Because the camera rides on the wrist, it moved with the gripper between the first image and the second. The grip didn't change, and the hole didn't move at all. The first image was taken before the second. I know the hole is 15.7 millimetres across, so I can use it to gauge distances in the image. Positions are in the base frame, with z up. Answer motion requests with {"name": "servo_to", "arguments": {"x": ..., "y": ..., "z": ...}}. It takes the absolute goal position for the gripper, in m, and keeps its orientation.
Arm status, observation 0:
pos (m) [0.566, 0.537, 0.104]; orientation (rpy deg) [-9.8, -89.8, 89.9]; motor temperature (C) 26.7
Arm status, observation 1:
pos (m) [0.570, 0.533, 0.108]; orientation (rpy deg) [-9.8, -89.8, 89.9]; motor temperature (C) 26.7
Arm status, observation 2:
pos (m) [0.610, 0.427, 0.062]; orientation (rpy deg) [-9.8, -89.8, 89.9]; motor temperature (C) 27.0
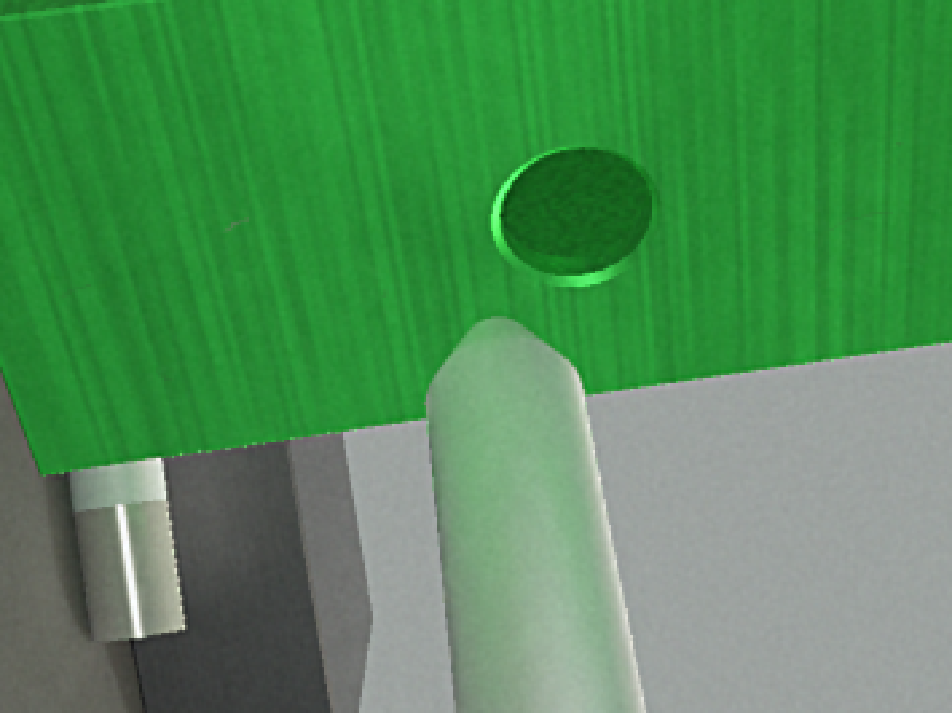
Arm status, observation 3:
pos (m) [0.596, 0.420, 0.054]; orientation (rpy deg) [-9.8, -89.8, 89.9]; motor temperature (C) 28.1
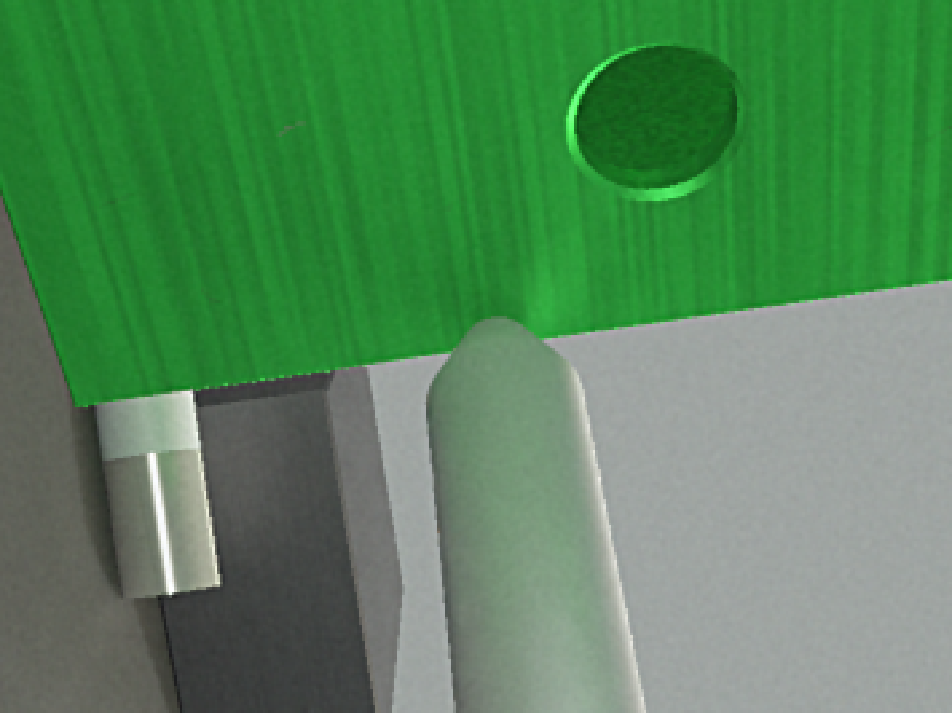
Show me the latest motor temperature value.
28.1 C
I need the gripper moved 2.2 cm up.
{"name": "servo_to", "arguments": {"x": 0.596, "y": 0.420, "z": 0.076}}
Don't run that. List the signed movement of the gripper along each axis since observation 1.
[0.026, -0.113, -0.054]
